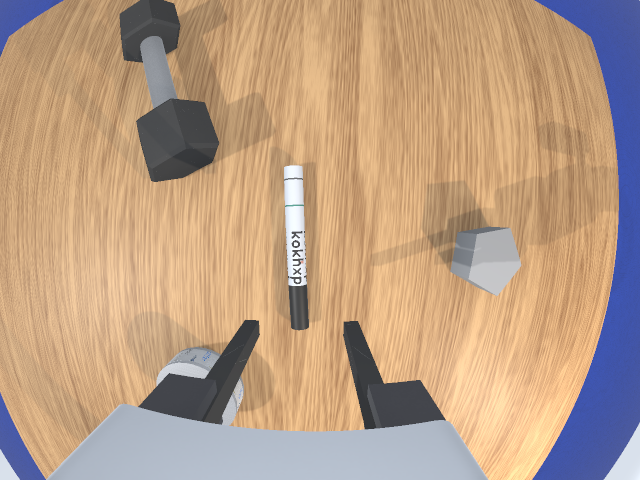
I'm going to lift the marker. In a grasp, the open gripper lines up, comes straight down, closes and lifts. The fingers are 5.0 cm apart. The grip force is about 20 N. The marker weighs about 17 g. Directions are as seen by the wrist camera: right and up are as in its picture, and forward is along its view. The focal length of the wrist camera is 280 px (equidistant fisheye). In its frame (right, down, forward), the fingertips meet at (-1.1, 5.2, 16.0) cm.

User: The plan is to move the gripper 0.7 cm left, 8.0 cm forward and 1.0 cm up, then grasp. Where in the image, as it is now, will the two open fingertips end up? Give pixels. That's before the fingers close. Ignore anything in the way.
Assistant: (270, 288) and (327, 289)

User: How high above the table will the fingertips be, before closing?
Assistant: 0.8 cm

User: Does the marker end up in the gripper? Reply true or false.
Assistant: true

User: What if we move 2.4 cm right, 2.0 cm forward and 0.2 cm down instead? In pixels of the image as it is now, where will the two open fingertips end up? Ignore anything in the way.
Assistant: (302, 322) and (376, 321)

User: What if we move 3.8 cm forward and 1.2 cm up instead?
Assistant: (270, 296) and (339, 296)

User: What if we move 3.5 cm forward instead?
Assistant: (269, 312) and (339, 313)

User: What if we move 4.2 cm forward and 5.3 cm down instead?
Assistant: (274, 373) and (337, 374)

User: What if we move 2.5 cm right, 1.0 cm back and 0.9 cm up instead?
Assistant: (299, 319) and (388, 317)

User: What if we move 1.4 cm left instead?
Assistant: (238, 326) and (320, 328)

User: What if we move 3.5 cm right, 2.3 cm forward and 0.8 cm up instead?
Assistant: (318, 307) and (391, 305)

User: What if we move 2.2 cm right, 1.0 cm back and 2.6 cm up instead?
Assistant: (293, 288) and (384, 287)
